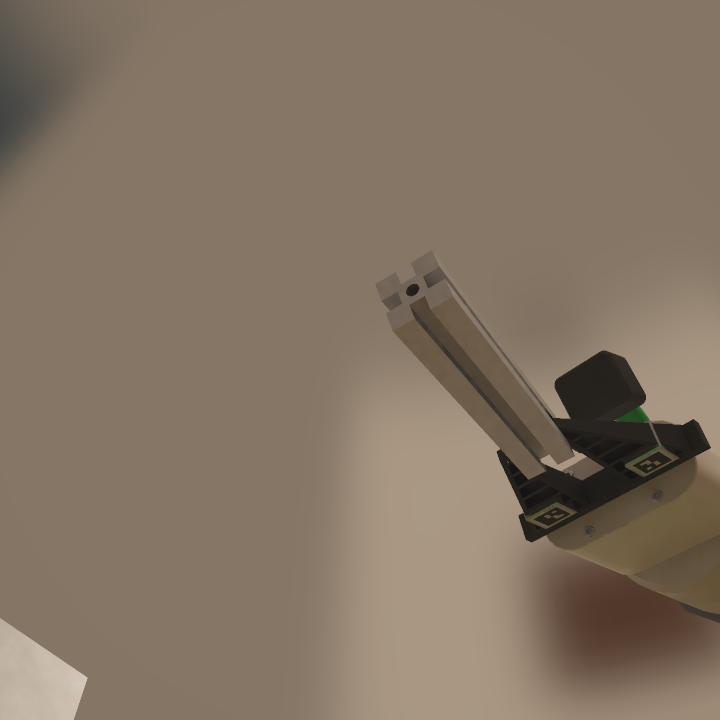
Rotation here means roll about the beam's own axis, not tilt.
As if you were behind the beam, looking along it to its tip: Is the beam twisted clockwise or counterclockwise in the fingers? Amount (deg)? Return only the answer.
clockwise, 4.9°
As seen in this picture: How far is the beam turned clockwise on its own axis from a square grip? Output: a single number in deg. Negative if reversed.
-4.9
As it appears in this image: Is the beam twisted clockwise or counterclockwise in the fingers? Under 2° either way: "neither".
counterclockwise
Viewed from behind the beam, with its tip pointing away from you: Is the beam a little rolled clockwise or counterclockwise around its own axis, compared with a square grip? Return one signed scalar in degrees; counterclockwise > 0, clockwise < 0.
-4.9
